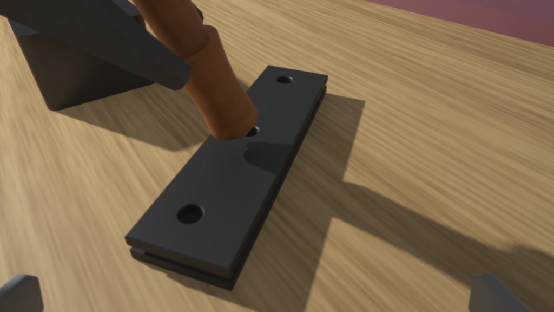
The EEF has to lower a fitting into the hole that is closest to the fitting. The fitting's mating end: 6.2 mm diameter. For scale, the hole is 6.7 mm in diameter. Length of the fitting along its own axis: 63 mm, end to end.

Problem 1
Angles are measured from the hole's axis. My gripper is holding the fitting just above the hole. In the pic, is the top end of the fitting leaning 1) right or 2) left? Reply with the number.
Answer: 2
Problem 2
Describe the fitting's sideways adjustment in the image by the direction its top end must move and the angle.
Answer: Right, 20°
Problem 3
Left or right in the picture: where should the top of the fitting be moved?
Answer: Right
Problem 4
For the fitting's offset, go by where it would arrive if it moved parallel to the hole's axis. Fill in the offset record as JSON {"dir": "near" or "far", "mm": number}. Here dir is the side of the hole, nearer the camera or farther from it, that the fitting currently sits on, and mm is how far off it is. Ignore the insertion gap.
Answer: {"dir": "near", "mm": 5.6}
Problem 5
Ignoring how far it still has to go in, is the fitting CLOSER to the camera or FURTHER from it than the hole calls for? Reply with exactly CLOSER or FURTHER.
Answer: CLOSER
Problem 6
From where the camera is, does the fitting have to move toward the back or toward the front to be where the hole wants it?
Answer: back
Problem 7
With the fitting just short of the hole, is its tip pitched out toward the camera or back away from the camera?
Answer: Back away from the camera
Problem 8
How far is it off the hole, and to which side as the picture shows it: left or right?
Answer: 2.8 mm to the left
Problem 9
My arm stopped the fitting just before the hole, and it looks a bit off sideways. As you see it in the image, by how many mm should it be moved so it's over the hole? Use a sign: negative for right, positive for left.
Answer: -2.8 mm
